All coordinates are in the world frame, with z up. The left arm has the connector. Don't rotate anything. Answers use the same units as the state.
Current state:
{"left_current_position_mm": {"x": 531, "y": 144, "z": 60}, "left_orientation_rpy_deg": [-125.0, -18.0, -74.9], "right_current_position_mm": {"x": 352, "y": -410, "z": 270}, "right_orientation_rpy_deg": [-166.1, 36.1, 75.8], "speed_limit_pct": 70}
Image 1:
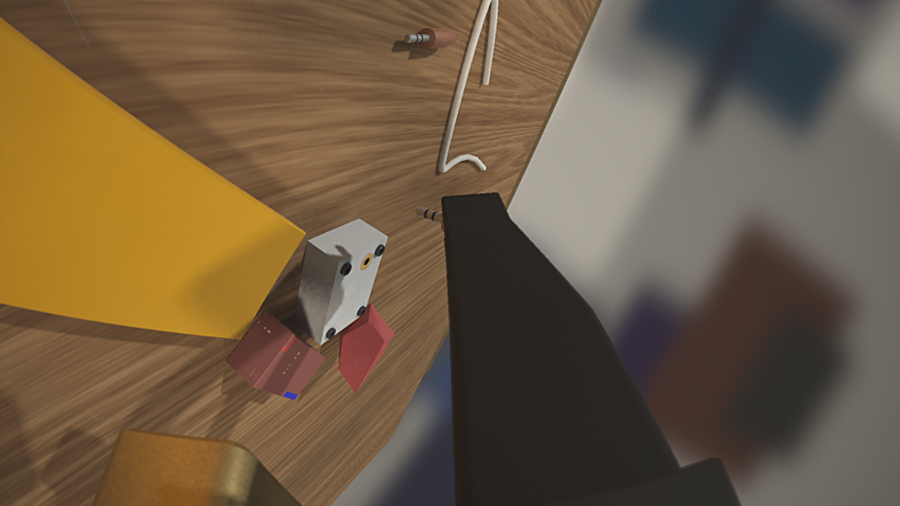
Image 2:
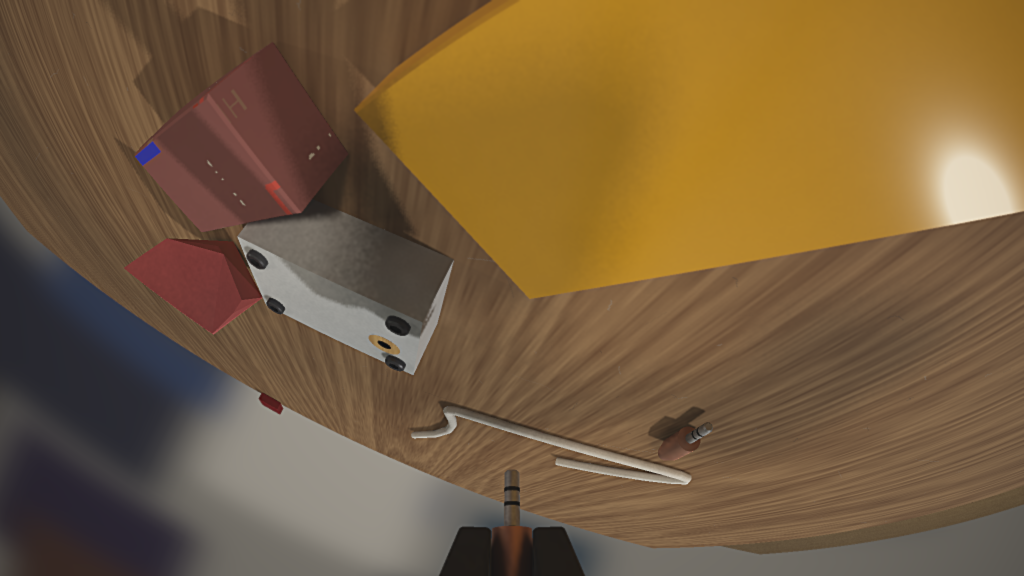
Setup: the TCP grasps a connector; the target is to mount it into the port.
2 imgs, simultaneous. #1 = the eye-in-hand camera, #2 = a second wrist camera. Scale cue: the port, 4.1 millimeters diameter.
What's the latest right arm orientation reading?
[-166.1, 36.1, 75.8]
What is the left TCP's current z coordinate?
60
